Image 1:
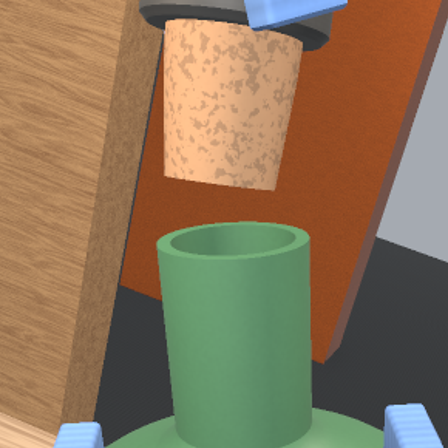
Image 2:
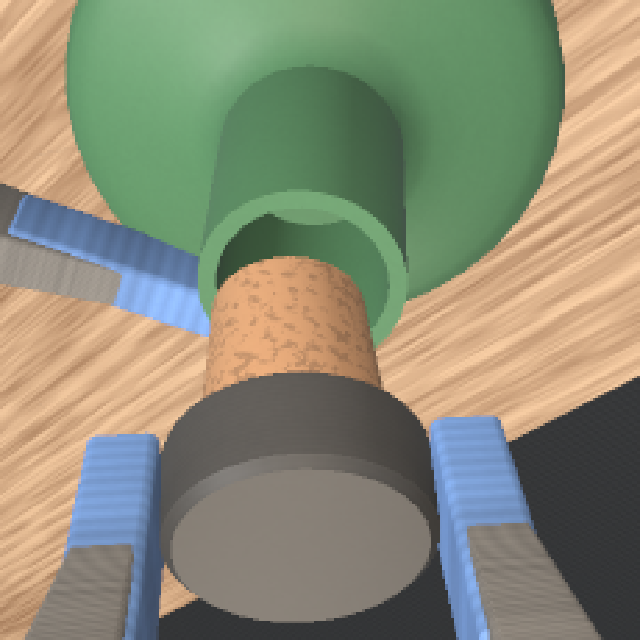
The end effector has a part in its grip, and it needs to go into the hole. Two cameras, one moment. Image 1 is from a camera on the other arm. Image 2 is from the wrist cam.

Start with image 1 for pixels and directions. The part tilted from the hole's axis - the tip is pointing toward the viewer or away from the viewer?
Toward
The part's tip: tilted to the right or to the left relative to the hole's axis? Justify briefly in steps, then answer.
Tip at [219, 182]
20 mm back along its center line: [234, 30]
If it were straight, that would be at [209, 27]
The difference has a component of 25.1 px to the right
At about 7.38 px/mm, that's 25.1 / 7.38 = 3.4 mm
Its rear end leans asin(3.4 / 20) = 10° that way, so its tip points to the left
Answer: Left
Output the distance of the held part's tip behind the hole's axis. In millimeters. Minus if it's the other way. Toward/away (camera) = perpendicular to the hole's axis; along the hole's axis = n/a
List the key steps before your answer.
Image 1: tip at [219, 182], hole at [233, 239]
Image 2: tip at [288, 313], hole at [302, 285]
Let g be the gap along the axis, d the offset away from image 1's camera, and s the offset to the right in image 1
s ≈ -1.5 mm
In image 1 it looks 8.0 mm out along the axis: 0.97 g + 0.23 d = 8.0
In image 2 it looks -1.2 mm across the axis (right is positive): 0.96 d - 0.26 s = -1.2
Solving: g = 8.6 mm, d = -1.7 mm
Answer: -1.7
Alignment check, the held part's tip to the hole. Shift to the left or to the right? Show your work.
Tip at [219, 182], hole at [233, 239]
Gap along the axis ≈ 8.6 mm
Pushed straight in, it lands at [223, 242]
Its miss has a component of 9.6 px to the left
Scale that way ≈ 6.6 px/mm
Offset = 9.6 / 6.6 = 1.5 mm
Answer: Right
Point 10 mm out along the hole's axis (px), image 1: [229, 170]
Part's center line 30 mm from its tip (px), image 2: [301, 542]
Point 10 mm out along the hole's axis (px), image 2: [298, 336]
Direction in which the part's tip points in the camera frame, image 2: [-0.07, -0.80, 0.59]
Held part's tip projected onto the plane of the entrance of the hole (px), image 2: [292, 270]
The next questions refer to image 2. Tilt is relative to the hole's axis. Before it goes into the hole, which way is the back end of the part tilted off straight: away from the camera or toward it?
The back end is tilted 12° away from the camera.
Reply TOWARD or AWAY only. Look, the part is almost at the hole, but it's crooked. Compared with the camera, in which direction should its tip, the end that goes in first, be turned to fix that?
AWAY
